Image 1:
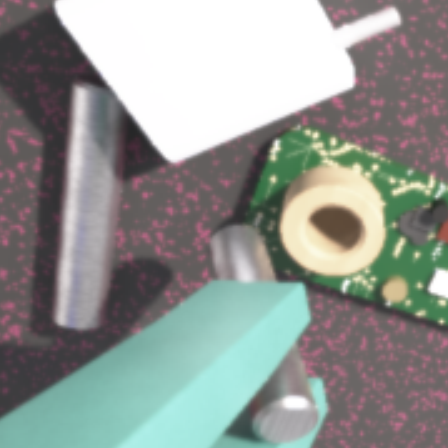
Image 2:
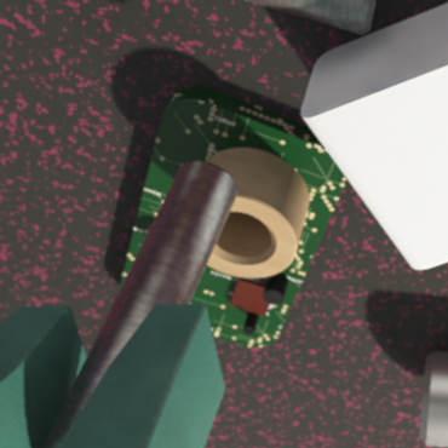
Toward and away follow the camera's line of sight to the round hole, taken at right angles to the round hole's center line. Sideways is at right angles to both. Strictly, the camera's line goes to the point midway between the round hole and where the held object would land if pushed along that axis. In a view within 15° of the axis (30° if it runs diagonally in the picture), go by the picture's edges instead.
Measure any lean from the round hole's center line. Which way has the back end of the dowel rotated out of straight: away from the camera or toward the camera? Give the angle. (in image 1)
Away from the camera, 6°
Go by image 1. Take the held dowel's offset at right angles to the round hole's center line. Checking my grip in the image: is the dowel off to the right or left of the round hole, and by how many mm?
Left, 21.0 mm
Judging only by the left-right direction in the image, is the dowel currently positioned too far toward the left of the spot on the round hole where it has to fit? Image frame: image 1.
Yes
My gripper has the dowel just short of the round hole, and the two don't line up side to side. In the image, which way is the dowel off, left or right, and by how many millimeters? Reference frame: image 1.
Left, 21.0 mm
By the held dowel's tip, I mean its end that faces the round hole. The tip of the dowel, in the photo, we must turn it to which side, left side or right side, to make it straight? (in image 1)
right
